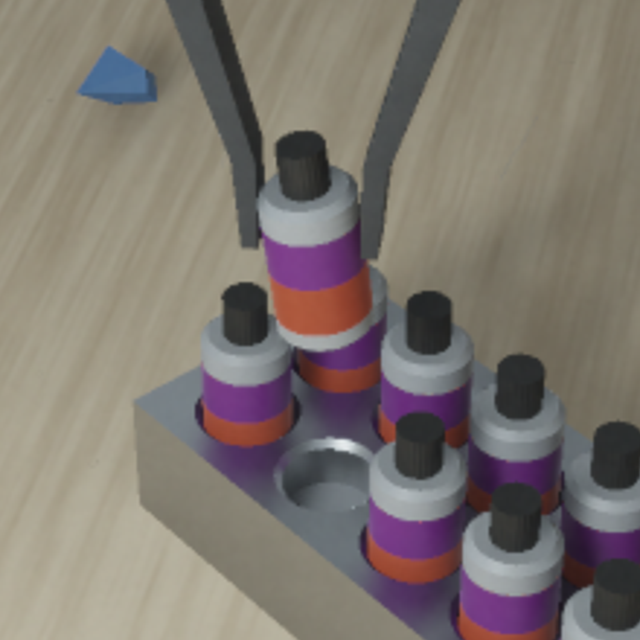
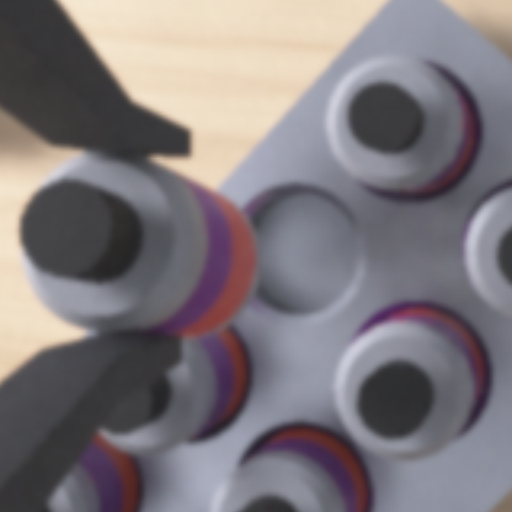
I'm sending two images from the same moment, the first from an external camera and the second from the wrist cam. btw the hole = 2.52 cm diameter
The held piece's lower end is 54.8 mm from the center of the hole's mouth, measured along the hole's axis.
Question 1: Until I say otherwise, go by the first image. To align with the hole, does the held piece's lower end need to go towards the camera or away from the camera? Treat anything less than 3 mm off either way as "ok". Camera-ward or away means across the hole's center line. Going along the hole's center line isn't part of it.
Away
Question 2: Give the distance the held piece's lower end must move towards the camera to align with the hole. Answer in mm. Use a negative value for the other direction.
-5
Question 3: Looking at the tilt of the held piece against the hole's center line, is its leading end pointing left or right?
Right
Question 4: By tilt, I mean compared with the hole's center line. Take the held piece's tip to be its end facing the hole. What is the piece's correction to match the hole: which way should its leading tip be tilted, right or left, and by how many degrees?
Left, 7 degrees
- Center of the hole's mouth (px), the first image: (329, 474)
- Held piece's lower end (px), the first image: (326, 325)
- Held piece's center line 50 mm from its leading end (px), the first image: (301, 158)
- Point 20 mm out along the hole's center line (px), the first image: (329, 417)
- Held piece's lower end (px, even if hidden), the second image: (192, 263)
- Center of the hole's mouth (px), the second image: (295, 254)
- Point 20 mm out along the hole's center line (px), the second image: (273, 257)
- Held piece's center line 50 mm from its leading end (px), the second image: (76, 230)
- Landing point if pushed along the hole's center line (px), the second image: (269, 252)
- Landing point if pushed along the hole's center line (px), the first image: (326, 488)
